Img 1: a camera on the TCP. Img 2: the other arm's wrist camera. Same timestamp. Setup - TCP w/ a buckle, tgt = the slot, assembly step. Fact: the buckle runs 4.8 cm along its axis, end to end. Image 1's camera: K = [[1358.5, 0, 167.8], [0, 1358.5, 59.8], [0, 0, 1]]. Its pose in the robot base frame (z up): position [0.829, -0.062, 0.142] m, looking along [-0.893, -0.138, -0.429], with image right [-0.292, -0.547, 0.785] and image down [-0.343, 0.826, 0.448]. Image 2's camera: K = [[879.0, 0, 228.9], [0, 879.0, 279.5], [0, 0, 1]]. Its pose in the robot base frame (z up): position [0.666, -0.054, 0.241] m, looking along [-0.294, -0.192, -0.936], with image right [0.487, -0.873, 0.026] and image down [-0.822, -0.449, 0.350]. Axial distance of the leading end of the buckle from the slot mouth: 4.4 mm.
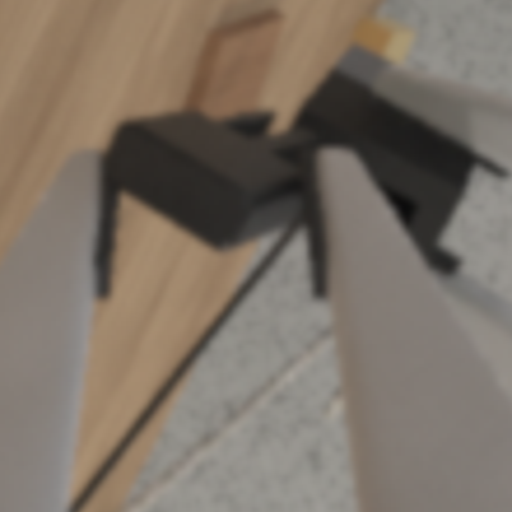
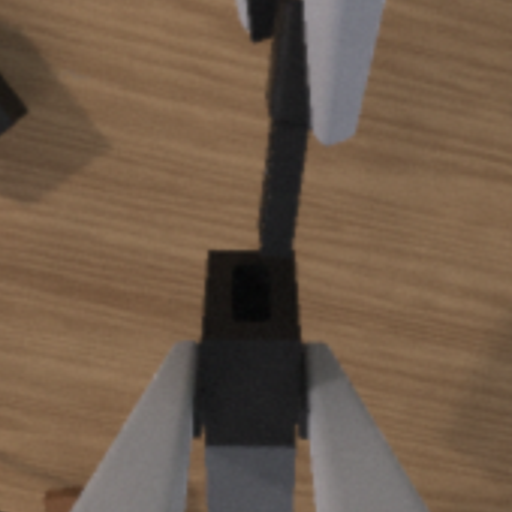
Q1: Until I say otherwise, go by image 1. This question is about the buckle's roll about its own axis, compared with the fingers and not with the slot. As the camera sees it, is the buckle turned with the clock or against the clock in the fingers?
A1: with
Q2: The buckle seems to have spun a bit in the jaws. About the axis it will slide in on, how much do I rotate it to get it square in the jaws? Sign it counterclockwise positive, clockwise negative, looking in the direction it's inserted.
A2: 27.0°
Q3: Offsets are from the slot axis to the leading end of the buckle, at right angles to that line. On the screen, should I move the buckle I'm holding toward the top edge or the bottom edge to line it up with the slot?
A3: bottom
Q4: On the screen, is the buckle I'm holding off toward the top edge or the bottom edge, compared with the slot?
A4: top
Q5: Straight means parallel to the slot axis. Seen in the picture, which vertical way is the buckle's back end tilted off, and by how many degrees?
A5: Up, 10.3°
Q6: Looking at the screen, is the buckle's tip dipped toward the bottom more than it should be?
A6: Yes
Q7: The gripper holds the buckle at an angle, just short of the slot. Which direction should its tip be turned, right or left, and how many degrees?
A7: Left, 8.4 degrees
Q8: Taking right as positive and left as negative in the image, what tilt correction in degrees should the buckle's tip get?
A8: -8.4°
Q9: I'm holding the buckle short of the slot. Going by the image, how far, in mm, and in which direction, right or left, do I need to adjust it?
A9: 8 mm, right
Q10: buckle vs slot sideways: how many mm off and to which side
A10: 8 mm, left
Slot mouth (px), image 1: (358, 195)
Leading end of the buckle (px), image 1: (302, 149)
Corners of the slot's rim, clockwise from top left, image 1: (315, 149), (421, 203), (401, 242), (296, 187)
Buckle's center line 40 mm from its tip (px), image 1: (197, 178)
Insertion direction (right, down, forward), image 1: [0.31, -0.23, 0.92]
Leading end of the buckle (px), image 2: (273, 241)
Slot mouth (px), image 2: (251, 291)
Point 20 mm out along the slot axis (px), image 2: (251, 202)
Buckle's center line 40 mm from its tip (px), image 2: (300, 39)
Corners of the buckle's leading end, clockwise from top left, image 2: (257, 226), (286, 229), (291, 258), (259, 255)
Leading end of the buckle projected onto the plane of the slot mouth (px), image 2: (273, 259)
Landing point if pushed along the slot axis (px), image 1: (308, 141)
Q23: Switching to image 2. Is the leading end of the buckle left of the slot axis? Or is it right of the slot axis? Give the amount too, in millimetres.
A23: Right, 4 mm
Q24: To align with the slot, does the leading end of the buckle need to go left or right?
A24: Left
